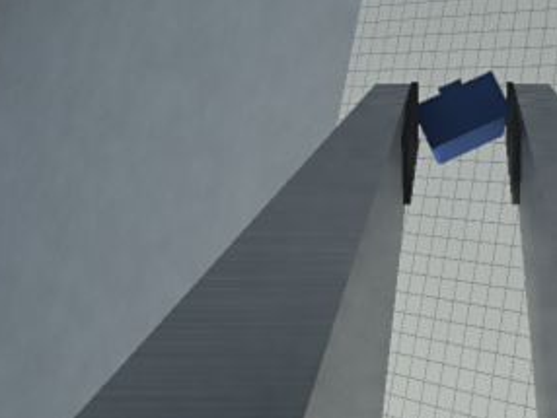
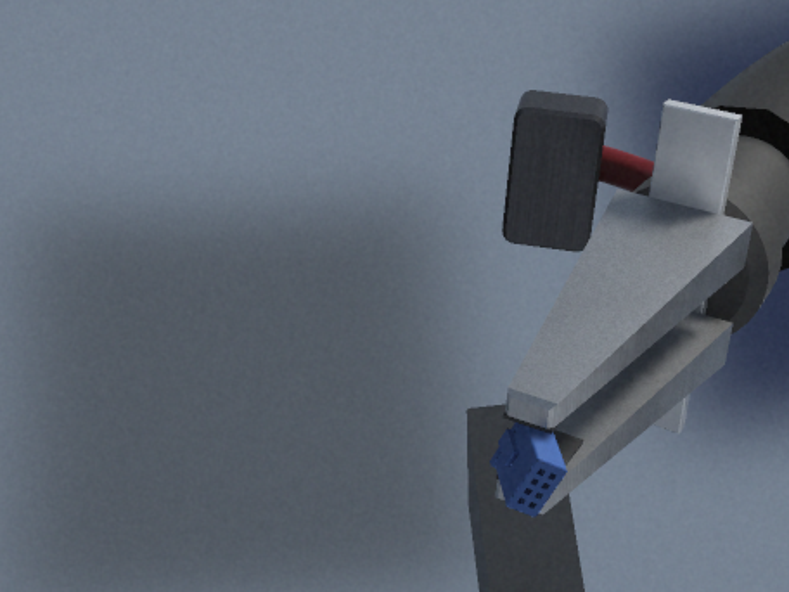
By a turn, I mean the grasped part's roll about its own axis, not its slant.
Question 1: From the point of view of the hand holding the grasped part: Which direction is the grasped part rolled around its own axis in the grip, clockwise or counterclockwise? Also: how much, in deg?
24.9° counterclockwise
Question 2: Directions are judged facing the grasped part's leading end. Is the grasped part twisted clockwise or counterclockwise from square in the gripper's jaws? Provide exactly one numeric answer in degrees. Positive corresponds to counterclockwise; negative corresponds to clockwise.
-24.9
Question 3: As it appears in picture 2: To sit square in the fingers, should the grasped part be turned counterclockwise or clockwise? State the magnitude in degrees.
24.9° counterclockwise
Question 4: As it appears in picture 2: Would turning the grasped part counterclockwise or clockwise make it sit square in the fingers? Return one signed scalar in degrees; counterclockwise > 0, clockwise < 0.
24.9
